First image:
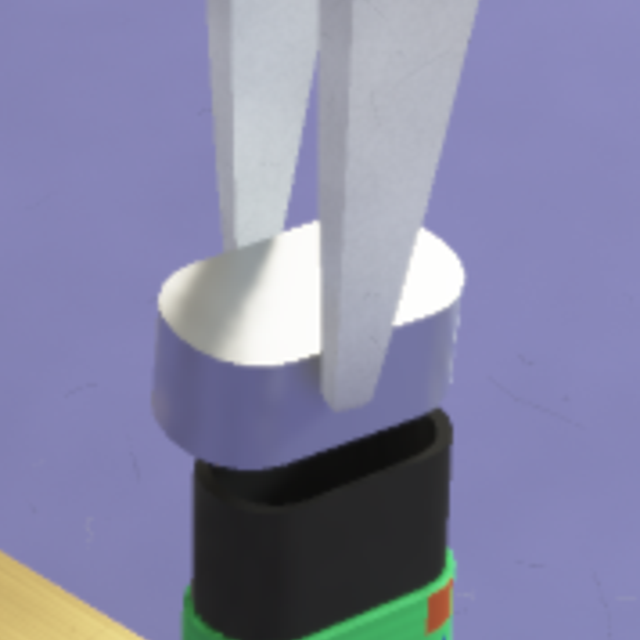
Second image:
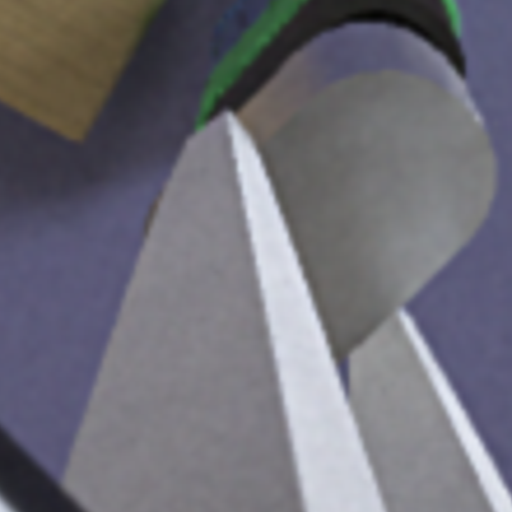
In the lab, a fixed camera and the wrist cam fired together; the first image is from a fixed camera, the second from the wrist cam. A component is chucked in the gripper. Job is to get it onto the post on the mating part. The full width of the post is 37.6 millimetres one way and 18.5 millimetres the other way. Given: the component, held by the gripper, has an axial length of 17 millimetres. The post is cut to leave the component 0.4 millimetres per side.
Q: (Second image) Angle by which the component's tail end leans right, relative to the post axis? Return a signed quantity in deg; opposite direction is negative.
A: +3

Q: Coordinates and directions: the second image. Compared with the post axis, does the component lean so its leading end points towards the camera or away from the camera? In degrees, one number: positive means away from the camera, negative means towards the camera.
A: -3

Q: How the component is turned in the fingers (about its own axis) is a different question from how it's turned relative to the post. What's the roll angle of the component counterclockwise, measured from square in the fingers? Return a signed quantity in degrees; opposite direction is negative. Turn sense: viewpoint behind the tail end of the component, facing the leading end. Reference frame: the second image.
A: +8

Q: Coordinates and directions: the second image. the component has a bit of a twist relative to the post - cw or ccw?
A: cw

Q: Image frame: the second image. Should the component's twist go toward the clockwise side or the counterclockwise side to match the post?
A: counterclockwise

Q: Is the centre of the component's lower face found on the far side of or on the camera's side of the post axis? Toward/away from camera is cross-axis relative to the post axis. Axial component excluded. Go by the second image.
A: Far side

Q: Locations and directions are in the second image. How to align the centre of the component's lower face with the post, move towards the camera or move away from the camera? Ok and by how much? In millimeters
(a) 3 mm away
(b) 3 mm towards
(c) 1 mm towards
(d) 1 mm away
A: b

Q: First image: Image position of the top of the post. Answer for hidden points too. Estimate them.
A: x=323, y=447

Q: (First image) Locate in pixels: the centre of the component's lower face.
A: x=301, y=392

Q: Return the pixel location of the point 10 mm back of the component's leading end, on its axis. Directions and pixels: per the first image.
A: x=307, y=332

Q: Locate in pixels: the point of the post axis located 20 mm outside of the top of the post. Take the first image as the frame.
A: x=327, y=323

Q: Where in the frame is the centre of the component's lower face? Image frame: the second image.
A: x=305, y=183

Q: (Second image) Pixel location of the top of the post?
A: x=328, y=132

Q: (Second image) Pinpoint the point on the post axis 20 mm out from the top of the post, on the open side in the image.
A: x=331, y=187

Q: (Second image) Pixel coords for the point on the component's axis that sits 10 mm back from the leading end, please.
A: x=311, y=218

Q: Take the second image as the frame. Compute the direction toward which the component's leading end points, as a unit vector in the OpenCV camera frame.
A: [0.00, -0.19, 0.98]

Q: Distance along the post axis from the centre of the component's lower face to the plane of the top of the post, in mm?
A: 10 mm

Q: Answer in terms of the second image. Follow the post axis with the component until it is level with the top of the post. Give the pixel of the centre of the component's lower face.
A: x=305, y=155

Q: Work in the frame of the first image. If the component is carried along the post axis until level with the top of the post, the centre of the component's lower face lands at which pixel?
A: x=299, y=456

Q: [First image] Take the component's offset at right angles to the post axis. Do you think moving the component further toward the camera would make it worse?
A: Yes

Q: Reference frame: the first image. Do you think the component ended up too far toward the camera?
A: Yes
